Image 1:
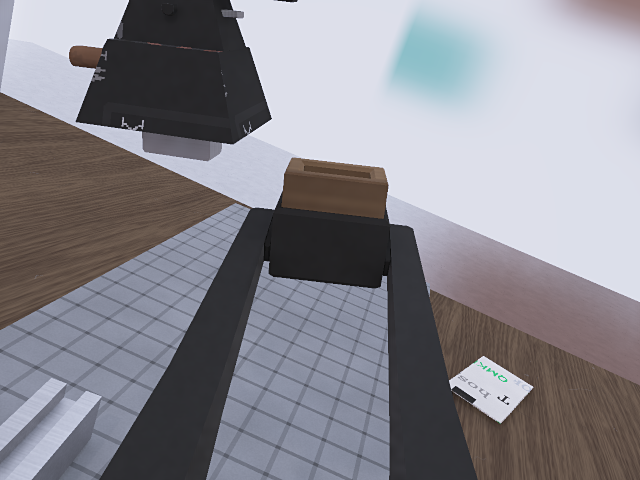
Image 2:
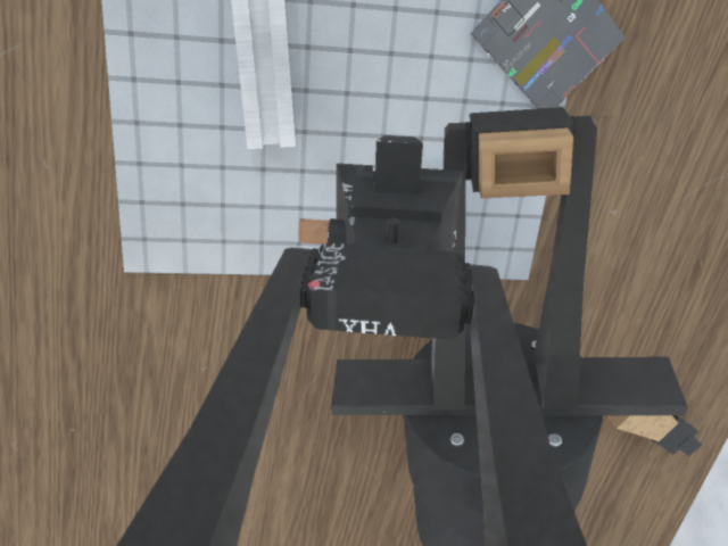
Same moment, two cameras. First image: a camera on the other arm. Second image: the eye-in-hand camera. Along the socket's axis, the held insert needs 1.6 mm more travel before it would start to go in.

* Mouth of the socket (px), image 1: x=337, y=169
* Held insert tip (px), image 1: x=182, y=153
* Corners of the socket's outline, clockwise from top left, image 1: x=304, y=161, x=370, y=169, x=371, y=177, x=302, y=169
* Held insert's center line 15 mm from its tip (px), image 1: x=183, y=78
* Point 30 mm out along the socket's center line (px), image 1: x=354, y=24
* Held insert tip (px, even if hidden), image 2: x=397, y=207
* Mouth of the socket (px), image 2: x=525, y=169
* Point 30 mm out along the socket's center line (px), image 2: x=545, y=217
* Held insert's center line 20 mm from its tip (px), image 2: x=393, y=243
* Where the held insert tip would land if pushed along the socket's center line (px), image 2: x=397, y=204
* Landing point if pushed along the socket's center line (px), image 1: x=182, y=160
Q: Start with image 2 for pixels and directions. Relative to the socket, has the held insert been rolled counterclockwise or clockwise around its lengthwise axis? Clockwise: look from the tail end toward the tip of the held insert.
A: Clockwise
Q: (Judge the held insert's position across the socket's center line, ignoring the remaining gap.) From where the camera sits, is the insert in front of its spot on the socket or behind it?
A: behind
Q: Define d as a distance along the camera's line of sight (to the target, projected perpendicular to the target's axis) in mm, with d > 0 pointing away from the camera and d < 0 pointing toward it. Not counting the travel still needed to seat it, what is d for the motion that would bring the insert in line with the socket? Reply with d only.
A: -5.1
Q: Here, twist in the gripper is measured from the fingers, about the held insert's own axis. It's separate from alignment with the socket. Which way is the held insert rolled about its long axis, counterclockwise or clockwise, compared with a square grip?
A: Counterclockwise
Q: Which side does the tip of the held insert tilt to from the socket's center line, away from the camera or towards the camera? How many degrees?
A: 2.0° towards
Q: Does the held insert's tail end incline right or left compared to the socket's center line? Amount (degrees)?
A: 0.4° left
